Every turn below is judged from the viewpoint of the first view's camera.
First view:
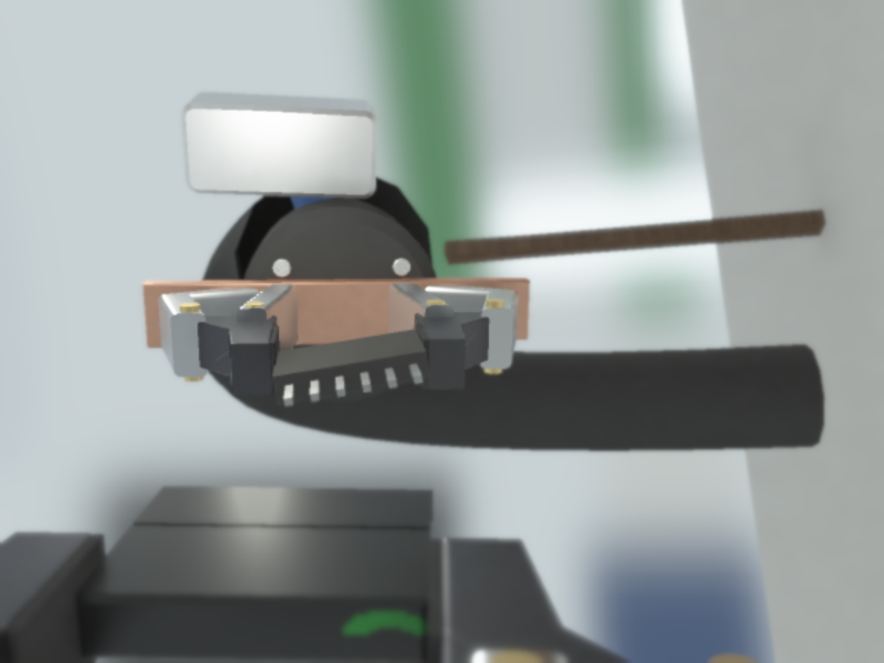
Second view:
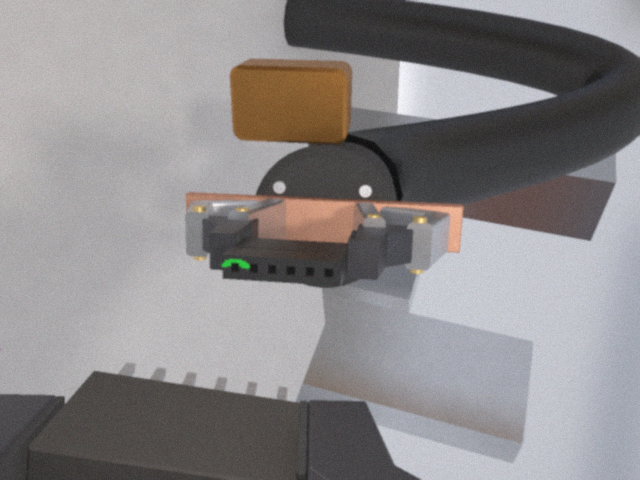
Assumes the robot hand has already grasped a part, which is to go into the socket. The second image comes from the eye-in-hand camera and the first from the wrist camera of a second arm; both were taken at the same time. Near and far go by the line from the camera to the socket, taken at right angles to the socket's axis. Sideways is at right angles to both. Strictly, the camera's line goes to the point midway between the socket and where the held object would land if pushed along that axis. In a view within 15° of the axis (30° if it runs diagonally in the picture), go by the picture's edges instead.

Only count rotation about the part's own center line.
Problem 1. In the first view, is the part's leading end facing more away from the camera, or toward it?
toward
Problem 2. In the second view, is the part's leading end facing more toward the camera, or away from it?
away
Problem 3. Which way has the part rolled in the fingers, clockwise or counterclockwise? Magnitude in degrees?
8° counterclockwise
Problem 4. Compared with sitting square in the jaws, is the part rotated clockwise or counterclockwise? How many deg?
8° counterclockwise
